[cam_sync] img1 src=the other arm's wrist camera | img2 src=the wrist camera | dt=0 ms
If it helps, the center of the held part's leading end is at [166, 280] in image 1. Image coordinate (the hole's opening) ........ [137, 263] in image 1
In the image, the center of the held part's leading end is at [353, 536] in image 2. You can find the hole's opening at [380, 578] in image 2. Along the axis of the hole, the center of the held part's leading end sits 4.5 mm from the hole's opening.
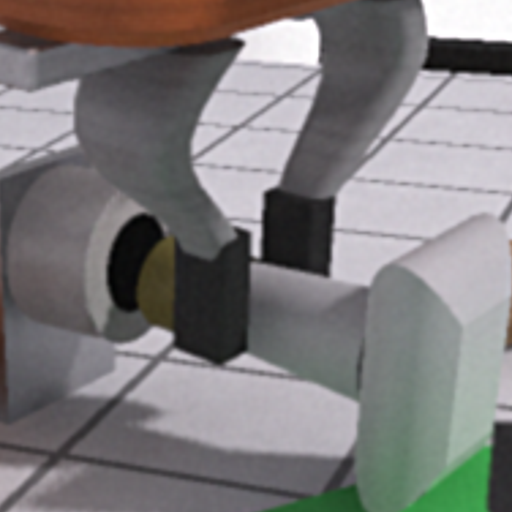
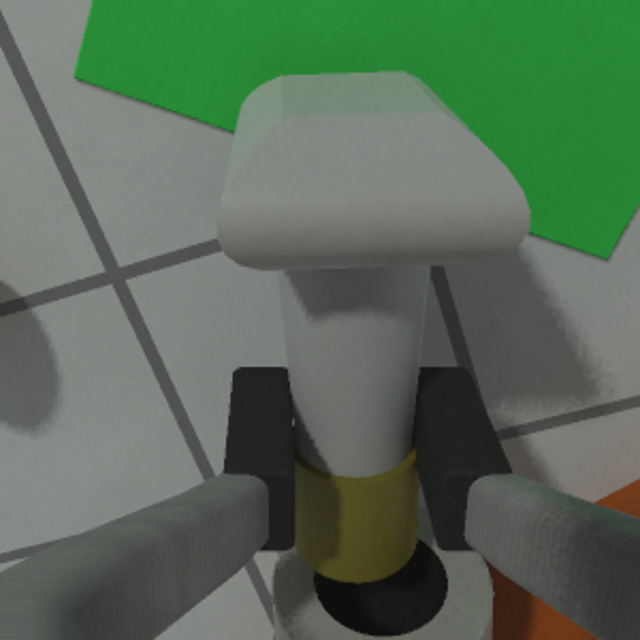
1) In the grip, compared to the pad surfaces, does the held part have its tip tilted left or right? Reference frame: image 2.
Right
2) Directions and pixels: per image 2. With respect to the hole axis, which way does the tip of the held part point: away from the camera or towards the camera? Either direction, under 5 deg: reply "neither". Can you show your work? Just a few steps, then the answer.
If it were straight, the held part would be seen about 45° from end-on
It's seen about 48° from end-on
Its back end leans 48 - 45 = 3° away from the camera, so its tip points towards the camera
So: neither
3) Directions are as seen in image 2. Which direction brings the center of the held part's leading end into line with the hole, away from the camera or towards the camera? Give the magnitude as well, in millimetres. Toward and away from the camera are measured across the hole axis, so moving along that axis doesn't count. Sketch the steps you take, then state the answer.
Image 2: tip at [353, 536], hole at [380, 578]
Image 1: tip at [166, 280], hole at [137, 263]
Let g be the gap along the axis, d the offset away from image 2's camera, and s the offset to the right in image 2
s ≈ -3.6 mm
In image 2 it looks 5.5 mm out along the axis: 0.67 g + 0.74 d + 0.02 s = 5.5
In image 1 it looks 2.0 mm across the axis (down is positive): 0.94 d + 0.35 s = 2.0
Solving: g = 4.5 mm, d = 3.5 mm
So: 3.5 mm towards
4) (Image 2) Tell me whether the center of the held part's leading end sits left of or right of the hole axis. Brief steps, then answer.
Tip at [353, 536], hole at [380, 578]
Gap along the axis ≈ 4.5 mm
Pushed straight in, it lands at [355, 559]
Its miss has a component of 24.2 px left
Scale that way ≈ 6.65 px/mm
Offset = 24.2 / 6.65 = 3.6 mm
So: Left
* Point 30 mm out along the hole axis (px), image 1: [267, 292]
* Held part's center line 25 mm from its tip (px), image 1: [271, 313]
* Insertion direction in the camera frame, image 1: [-0.80, -0.24, 0.55]
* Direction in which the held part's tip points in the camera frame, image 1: [-0.78, -0.30, 0.55]
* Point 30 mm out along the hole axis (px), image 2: [373, 411]
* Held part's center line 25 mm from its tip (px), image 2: [353, 393]
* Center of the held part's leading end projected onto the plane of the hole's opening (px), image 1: [148, 275]
